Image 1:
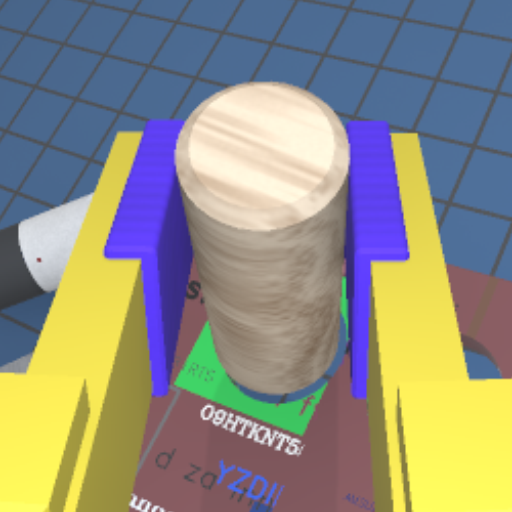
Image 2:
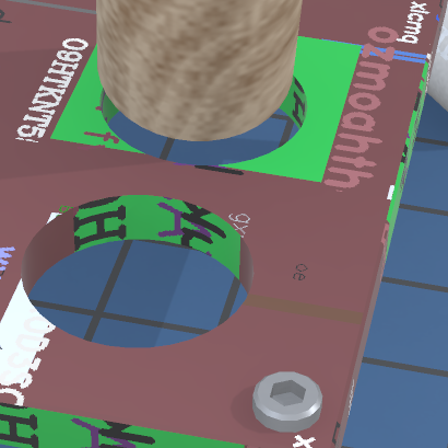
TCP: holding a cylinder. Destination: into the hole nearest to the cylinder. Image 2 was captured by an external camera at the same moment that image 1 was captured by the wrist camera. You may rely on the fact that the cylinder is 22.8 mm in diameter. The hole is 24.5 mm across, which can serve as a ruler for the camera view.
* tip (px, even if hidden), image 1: (276, 339)
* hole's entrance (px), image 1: (283, 342)
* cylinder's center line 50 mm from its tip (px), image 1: (266, 211)
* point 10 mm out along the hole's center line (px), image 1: (267, 321)
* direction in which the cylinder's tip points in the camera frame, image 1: [0.00, 0.63, 0.78]
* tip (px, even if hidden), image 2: (195, 73)
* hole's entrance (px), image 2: (204, 101)
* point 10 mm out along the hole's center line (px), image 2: (205, 30)
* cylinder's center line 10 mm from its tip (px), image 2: (198, 16)
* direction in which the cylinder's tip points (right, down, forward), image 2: [-0.10, 0.52, 0.85]
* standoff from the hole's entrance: 4.1 mm
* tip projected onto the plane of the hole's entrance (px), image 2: (194, 102)
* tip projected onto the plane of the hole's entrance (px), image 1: (282, 347)

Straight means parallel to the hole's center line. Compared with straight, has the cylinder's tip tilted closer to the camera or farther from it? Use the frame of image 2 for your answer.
Farther from the camera.

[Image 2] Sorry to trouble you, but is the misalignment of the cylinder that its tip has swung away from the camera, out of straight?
Yes

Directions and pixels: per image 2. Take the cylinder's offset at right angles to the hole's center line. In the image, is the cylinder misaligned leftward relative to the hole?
Yes

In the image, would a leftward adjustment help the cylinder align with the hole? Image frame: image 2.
No

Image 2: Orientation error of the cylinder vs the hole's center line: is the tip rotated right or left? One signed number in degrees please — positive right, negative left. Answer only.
-1.5

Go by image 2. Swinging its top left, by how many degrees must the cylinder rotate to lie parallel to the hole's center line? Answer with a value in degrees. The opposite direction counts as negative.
1.5
